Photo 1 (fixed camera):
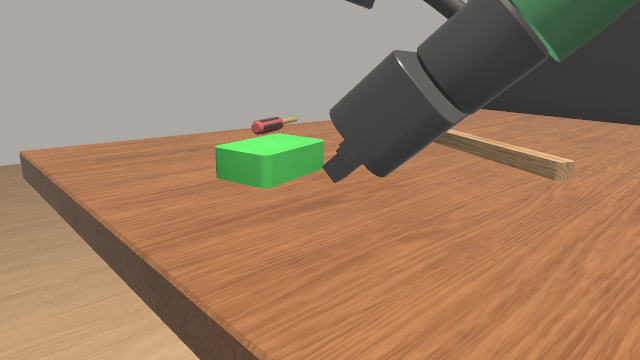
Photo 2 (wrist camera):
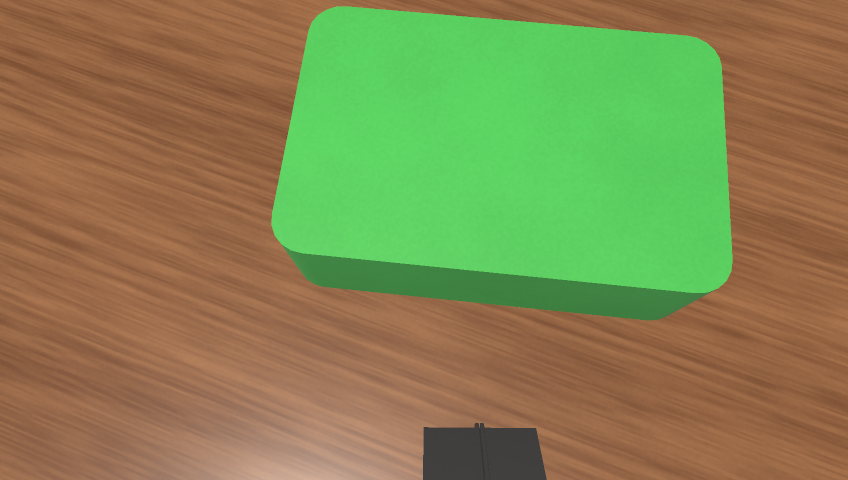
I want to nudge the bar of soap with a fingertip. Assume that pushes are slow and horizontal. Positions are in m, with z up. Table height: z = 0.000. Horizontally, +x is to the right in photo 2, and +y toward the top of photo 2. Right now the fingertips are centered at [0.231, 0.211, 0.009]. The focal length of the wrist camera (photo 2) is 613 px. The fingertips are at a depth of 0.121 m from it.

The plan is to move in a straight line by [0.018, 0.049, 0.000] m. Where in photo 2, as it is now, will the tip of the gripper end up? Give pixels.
[552, 222]

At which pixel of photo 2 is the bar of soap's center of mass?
[498, 165]

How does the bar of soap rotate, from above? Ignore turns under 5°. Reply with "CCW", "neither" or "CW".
CCW
